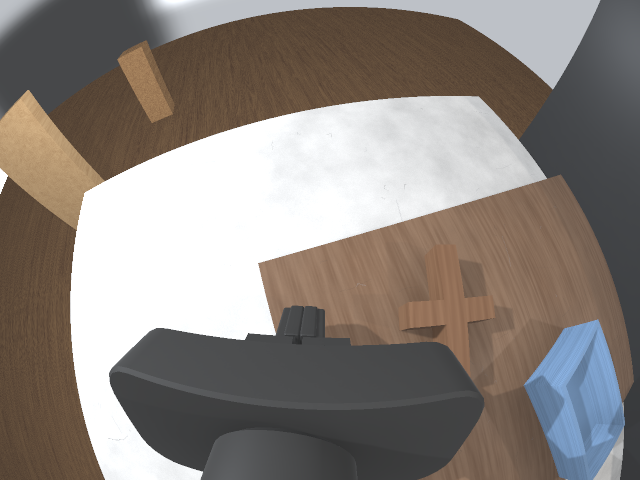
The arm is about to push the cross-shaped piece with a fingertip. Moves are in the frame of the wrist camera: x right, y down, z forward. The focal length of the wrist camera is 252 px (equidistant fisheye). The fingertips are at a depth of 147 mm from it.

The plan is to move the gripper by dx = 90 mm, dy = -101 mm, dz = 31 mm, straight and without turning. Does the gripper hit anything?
No

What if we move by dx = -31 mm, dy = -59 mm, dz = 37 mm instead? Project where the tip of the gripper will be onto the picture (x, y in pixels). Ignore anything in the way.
(265, 224)

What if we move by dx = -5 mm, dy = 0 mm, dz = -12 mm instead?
(293, 323)
